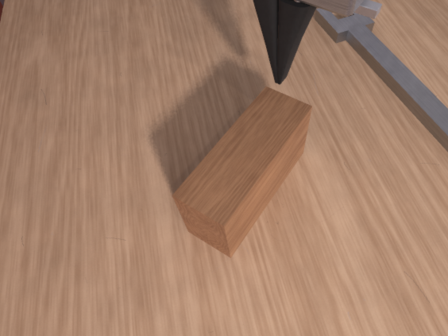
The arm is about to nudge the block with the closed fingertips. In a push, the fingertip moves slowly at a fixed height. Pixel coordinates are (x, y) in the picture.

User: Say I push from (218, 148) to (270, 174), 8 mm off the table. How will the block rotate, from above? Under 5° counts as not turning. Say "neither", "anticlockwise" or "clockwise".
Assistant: clockwise
